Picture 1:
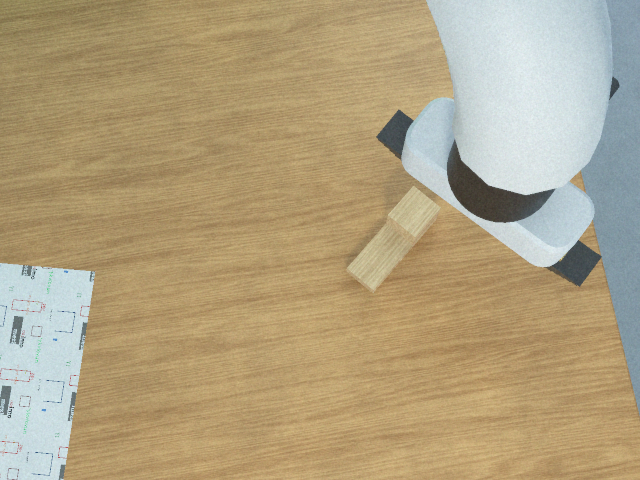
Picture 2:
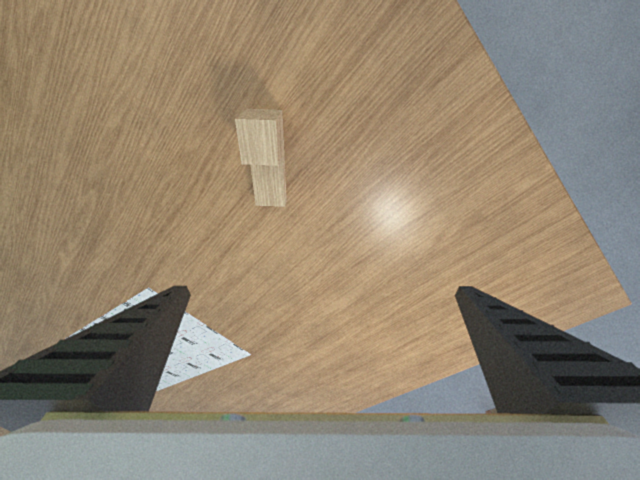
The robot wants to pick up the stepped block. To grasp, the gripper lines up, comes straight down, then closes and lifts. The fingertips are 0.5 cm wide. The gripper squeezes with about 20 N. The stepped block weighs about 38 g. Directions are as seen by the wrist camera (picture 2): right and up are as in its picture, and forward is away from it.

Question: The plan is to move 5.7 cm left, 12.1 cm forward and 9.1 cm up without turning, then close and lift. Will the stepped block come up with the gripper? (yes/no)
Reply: yes

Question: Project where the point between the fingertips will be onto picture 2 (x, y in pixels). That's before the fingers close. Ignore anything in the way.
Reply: [254, 155]

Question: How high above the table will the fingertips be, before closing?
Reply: 2.8 cm
